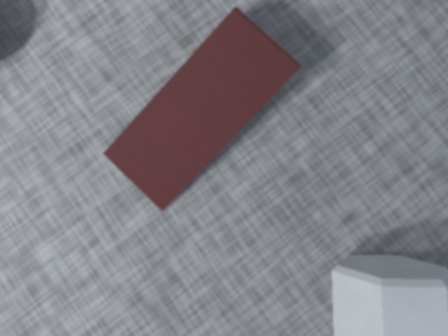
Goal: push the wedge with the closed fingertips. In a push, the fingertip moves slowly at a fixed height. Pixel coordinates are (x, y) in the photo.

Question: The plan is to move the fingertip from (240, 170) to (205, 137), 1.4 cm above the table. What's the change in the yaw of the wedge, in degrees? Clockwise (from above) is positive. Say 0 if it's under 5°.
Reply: 17
